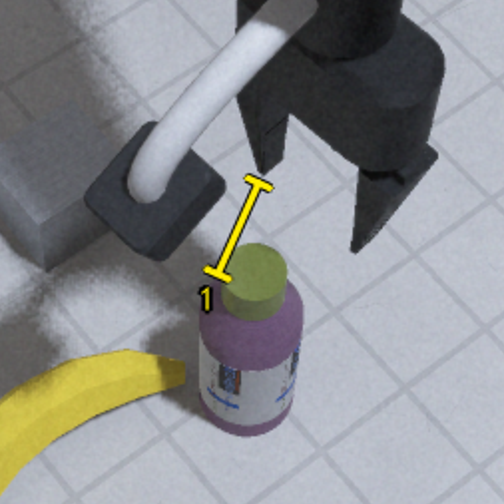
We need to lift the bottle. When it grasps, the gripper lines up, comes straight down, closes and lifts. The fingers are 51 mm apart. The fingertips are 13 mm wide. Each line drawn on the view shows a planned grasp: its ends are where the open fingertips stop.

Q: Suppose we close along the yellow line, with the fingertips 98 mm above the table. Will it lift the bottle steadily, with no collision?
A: No
